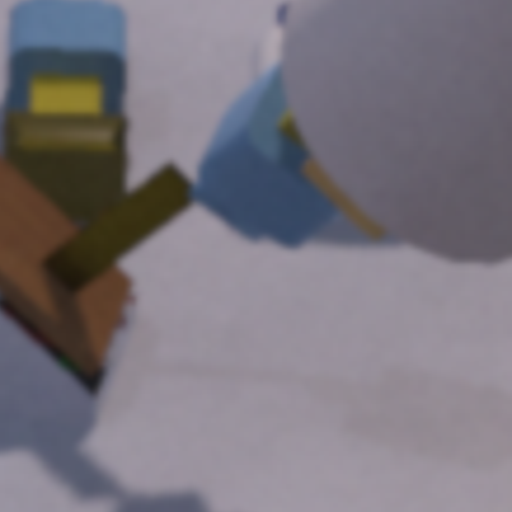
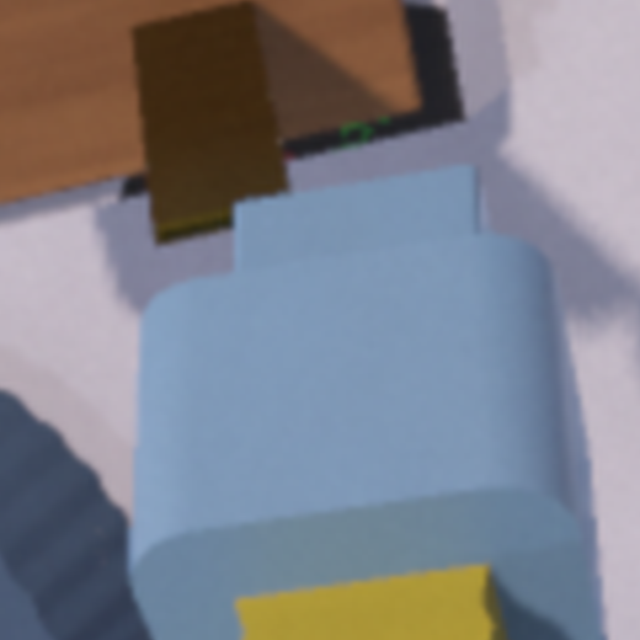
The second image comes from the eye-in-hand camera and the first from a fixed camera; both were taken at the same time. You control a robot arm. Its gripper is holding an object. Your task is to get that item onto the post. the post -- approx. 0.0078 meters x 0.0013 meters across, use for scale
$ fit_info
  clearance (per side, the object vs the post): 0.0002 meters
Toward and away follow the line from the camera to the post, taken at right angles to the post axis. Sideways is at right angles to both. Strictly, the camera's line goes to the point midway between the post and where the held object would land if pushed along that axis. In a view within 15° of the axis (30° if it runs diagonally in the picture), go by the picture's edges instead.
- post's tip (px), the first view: (187,178)
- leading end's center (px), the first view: (228,206)
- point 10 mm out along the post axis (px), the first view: (232,144)
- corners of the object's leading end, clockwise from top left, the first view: (202,167), (269,215), (254,245), (187,197)
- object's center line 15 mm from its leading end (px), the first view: (276,166)
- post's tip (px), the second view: (224,223)
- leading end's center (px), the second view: (365,223)
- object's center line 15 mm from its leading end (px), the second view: (372,435)
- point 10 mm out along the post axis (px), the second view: (237,305)
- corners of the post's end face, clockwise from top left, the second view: (150,228), (292,196), (297,217), (156,250)
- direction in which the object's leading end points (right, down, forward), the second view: [-0.02, -0.84, 0.54]
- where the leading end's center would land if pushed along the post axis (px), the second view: (362,208)
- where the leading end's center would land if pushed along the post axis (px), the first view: (219,213)

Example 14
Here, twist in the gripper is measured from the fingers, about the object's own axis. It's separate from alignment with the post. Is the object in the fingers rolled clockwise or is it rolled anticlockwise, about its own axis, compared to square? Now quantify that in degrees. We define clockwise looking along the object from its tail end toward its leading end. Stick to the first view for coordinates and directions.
anticlockwise, 10°

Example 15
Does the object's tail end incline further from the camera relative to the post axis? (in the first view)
no

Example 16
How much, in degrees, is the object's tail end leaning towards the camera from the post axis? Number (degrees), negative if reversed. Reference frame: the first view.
20

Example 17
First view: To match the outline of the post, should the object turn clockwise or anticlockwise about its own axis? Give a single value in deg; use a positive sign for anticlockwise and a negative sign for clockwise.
-2

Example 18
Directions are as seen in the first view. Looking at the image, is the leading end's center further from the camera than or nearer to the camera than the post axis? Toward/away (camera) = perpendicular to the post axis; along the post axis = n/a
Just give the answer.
further

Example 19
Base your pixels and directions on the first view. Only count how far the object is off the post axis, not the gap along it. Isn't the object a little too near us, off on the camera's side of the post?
No

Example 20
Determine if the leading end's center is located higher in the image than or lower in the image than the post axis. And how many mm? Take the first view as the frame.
lower, 7.4 mm

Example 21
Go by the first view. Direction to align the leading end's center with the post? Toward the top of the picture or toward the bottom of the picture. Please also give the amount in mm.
up, 7.4 mm
